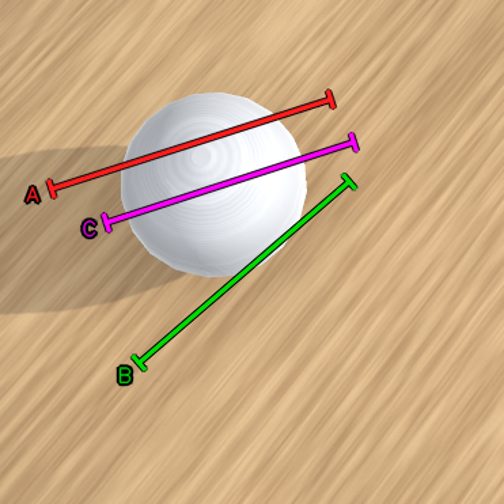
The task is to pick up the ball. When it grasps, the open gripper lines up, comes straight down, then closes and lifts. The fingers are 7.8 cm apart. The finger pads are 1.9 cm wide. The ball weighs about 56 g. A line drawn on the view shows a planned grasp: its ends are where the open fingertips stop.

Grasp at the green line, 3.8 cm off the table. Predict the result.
A finger catches its edge, and pushes it aside.
